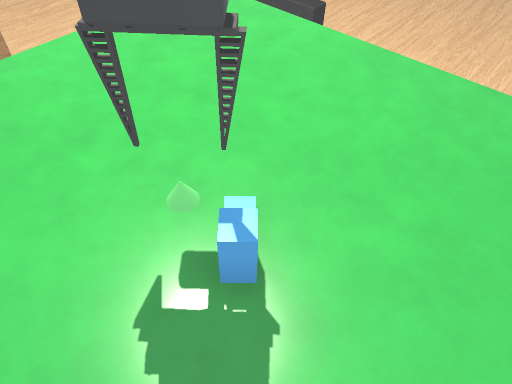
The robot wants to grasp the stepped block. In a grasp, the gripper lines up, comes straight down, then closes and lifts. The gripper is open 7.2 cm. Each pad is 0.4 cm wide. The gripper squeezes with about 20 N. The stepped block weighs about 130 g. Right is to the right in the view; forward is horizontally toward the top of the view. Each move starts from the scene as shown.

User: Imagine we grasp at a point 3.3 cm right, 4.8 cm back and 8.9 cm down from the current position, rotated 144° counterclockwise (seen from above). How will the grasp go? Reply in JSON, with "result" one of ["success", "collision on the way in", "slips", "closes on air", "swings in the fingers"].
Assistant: {"result": "slips"}

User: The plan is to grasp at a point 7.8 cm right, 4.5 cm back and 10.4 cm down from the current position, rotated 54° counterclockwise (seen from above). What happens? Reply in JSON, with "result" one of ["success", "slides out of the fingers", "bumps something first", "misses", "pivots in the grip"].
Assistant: {"result": "slides out of the fingers"}

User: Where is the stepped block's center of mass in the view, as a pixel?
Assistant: [238, 239]
